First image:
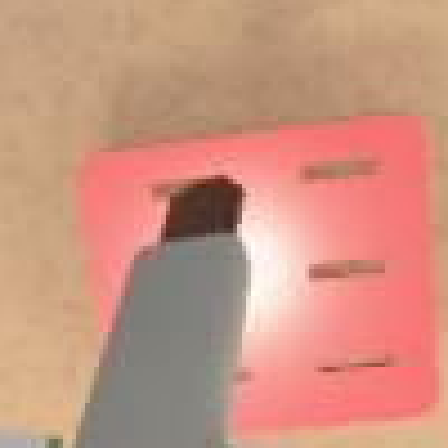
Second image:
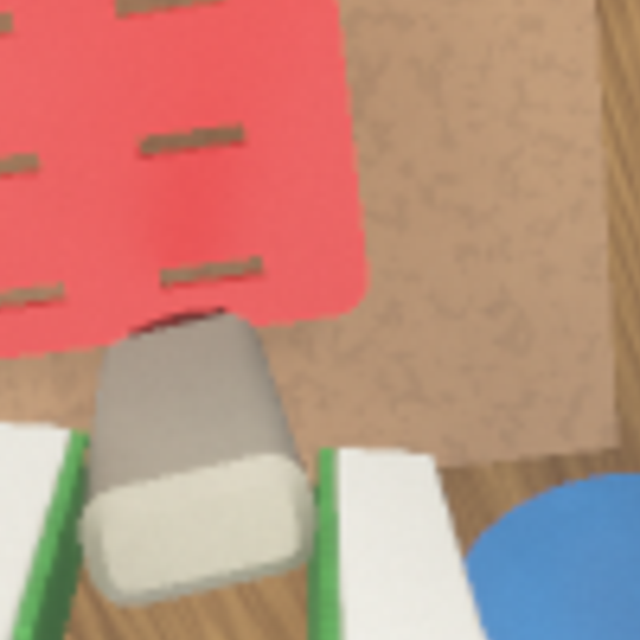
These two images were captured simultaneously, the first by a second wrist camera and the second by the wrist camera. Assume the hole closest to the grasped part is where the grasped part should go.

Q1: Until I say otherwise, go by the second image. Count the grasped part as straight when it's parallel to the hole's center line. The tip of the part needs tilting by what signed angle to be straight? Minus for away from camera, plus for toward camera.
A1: +12°
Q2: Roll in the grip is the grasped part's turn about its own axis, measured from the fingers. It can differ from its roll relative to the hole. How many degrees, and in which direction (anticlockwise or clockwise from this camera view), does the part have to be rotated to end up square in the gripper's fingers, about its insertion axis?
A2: 16°, clockwise
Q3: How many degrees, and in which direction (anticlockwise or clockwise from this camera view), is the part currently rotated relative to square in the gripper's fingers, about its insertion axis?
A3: 16°, anticlockwise
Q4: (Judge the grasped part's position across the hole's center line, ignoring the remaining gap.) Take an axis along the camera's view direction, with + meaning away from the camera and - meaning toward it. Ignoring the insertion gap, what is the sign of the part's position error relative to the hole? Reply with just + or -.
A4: +
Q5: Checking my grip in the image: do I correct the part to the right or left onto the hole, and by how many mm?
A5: Right, 4.8 mm
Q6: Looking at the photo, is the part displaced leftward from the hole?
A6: Yes
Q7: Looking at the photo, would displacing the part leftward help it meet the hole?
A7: No
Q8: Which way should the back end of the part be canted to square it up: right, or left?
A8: It should be canted left.
